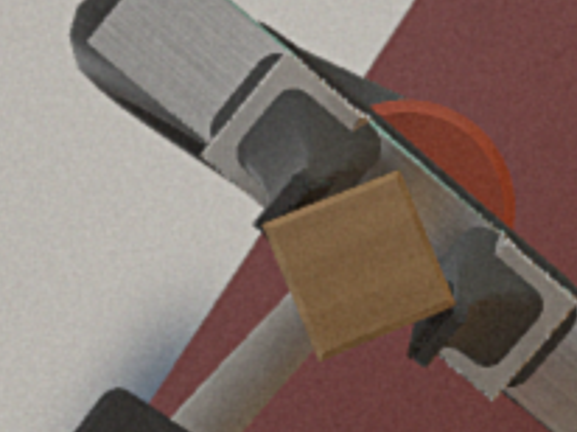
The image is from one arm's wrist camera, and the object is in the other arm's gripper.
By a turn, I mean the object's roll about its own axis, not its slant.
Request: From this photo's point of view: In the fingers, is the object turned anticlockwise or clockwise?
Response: Clockwise
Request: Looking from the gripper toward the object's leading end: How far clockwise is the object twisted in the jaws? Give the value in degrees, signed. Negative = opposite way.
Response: -27
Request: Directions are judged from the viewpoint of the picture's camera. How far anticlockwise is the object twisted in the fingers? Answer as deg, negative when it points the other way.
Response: -27
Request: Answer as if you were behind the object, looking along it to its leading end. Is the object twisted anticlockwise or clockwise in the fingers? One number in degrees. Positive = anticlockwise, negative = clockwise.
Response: 27
